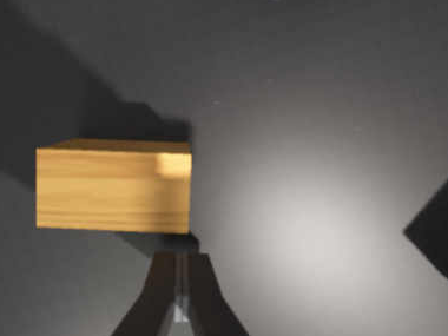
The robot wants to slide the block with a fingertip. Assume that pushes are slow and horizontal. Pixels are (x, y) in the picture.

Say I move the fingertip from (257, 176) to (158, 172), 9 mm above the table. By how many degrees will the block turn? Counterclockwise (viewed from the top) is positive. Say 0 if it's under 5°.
0
